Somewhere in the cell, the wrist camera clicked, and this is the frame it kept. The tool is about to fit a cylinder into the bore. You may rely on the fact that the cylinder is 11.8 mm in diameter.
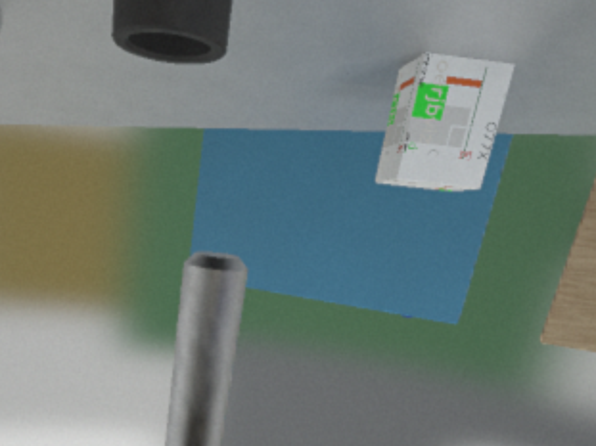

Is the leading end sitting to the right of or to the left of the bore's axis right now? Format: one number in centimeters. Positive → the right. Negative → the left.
+1.2

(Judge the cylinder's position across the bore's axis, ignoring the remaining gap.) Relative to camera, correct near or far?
Far

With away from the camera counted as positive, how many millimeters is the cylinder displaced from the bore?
-6 mm

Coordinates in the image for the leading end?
(217, 254)

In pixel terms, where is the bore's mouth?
(169, 48)

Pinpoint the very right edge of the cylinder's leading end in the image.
(238, 257)

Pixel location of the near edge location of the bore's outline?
(167, 34)

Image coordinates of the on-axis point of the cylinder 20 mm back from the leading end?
(204, 359)

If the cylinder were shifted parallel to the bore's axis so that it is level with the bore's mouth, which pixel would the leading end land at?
(243, 46)

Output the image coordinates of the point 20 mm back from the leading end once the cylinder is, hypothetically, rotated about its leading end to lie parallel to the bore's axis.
(204, 360)
